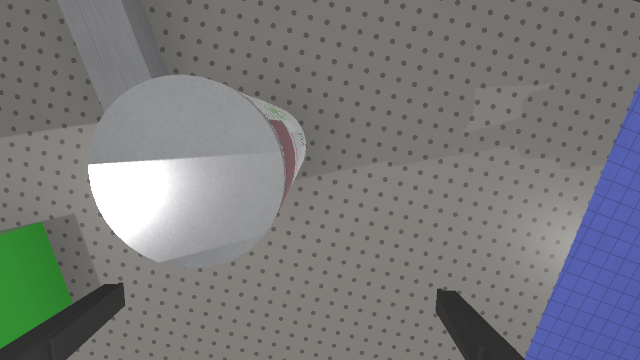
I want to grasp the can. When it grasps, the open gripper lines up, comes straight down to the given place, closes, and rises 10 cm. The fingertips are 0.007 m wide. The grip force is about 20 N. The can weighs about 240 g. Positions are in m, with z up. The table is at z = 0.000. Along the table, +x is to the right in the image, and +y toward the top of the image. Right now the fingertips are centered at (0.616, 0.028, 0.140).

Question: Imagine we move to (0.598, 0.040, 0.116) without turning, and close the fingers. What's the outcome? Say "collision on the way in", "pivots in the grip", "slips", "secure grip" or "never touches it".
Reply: slips

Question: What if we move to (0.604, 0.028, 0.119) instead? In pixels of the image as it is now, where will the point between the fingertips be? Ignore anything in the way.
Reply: (250, 264)

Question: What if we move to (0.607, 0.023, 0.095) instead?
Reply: (272, 251)

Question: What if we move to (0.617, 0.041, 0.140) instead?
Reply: (281, 252)

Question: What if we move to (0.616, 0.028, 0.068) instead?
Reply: (298, 220)

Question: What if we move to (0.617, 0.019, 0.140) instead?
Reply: (283, 327)

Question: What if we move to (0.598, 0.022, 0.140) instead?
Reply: (214, 318)

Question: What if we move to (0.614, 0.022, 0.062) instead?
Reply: (294, 228)

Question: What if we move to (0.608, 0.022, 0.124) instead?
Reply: (262, 289)
